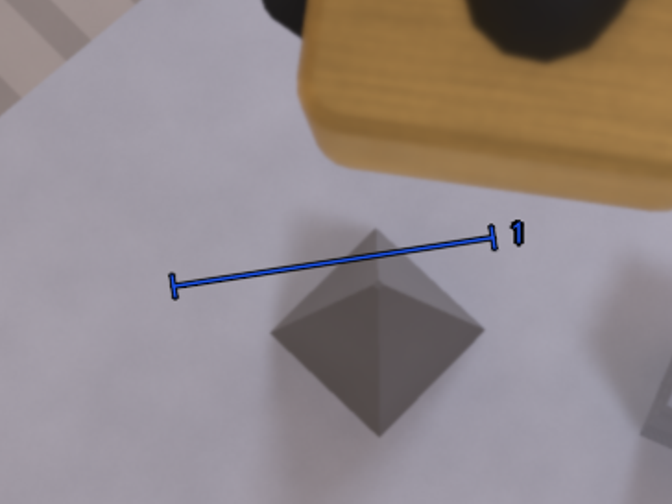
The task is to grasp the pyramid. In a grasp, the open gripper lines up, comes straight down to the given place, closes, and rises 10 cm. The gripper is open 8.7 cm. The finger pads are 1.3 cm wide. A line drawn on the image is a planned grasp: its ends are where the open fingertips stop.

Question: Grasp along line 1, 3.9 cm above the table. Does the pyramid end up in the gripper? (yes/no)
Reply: no
